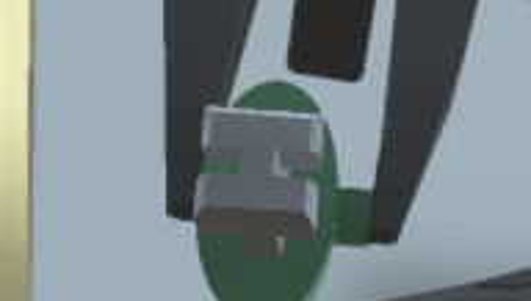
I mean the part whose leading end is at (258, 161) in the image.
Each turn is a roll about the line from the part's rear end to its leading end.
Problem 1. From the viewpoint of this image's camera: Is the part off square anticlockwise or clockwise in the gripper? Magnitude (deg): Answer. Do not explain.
anticlockwise, 4°
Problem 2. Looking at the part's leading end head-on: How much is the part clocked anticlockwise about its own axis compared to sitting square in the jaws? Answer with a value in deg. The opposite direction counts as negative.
4
